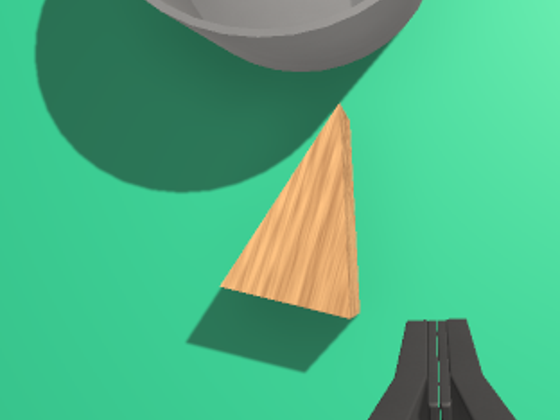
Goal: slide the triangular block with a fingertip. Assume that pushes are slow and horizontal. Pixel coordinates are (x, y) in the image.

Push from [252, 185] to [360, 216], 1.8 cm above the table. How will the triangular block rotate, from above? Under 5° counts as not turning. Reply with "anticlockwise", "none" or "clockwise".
clockwise

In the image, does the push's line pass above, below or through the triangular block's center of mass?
Above it

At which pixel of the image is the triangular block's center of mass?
[311, 235]

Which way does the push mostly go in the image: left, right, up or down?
right
